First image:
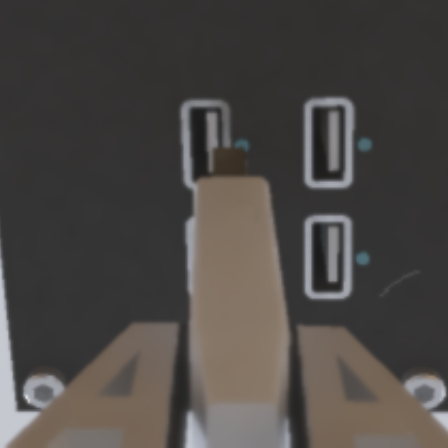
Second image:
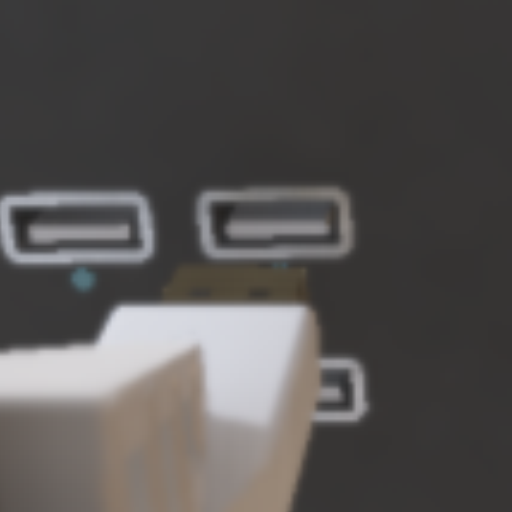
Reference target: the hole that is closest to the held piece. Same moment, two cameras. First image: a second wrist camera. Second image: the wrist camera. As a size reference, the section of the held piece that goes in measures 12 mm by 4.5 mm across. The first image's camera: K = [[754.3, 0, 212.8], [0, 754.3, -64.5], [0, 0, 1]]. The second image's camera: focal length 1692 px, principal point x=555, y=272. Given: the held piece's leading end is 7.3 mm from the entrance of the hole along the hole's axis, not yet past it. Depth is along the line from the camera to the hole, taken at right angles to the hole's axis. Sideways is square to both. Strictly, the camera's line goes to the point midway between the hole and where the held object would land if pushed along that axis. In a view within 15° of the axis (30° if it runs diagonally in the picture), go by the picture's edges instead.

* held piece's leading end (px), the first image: x=228, y=184
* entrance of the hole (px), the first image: x=206, y=145
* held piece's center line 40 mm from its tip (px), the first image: x=240, y=432
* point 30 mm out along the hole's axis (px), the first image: x=195, y=278
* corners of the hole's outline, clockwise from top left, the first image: x=188, y=106, x=221, y=106, x=224, y=182, x=191, y=182
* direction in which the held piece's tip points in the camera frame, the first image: [-0.01, -0.23, 0.97]
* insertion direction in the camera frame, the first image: [0.03, -0.22, 0.97]
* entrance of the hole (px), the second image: x=275, y=223
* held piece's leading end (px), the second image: x=243, y=287
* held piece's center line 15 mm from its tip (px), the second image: x=212, y=366
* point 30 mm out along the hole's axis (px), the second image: x=218, y=365
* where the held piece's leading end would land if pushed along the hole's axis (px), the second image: x=256, y=256
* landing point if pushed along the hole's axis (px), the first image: x=229, y=158
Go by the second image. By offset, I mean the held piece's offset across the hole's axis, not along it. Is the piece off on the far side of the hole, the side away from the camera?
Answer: Yes
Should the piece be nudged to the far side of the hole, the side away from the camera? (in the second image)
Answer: No
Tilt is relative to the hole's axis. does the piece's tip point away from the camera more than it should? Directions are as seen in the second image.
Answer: no
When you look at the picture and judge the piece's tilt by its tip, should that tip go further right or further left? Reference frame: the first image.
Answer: The tip should go further right.
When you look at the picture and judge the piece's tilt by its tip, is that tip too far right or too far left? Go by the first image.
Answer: The tip is too far left.
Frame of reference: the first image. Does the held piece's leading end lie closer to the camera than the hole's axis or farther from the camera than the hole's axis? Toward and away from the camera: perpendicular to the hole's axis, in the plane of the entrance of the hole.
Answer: farther
